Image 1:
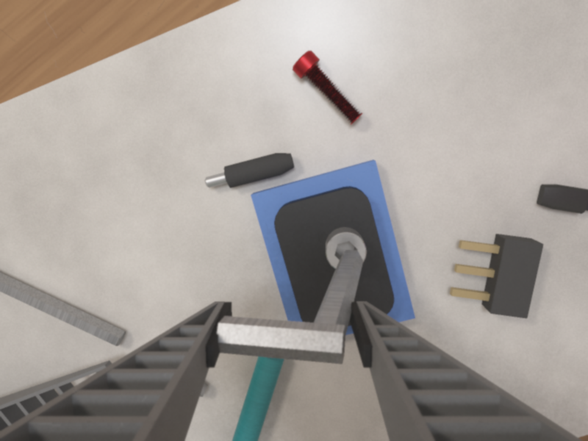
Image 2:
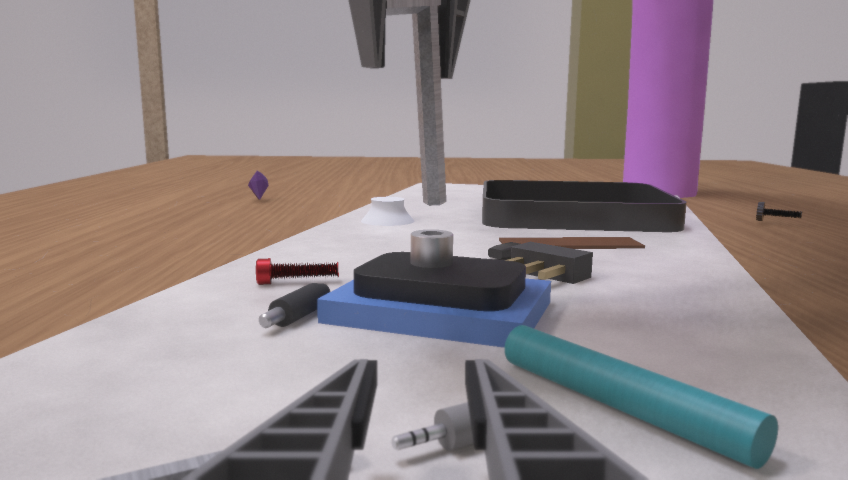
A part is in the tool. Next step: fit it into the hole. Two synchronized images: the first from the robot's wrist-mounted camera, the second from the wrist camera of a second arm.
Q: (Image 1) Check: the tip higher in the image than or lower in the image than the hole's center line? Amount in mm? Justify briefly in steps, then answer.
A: Tip at (351,259), hole at (346,252)
Gap along the axis ≈ 12.3 mm
Pushed straight in, it lands at (349,252)
Its miss has a component of 0.3 px toward the bottom of the picture
Scale that way ≈ 2.23 px/mm
Offset = 0.3 / 2.23 = 0.1 mm
=> 0.1 mm lower
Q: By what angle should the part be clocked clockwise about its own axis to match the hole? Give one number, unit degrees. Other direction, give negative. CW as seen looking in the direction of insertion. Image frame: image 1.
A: -16
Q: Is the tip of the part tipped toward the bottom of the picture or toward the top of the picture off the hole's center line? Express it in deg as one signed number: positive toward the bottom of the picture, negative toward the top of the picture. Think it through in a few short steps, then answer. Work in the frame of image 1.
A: Tip at (351,259)
50 mm back along its center line: (337,302)
If it were straight, that would be at (361,299)
The difference has a component of 4.2 px toward the bottom of the picture
At about 3.07 px/mm, that's 4.2 / 3.07 = 1.4 mm
Its tail end leans asin(1.4 / 50) = 2° that way, so its tip points toward the top of the picture
=> -2
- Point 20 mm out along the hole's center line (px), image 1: (348,264)
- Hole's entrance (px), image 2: (432,233)
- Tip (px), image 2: (434,203)
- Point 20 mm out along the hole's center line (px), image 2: (432,184)
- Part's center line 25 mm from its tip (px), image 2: (431,142)
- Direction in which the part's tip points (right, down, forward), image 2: [0.05, 0.94, 0.34]
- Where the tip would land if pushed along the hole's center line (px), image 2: (434,232)
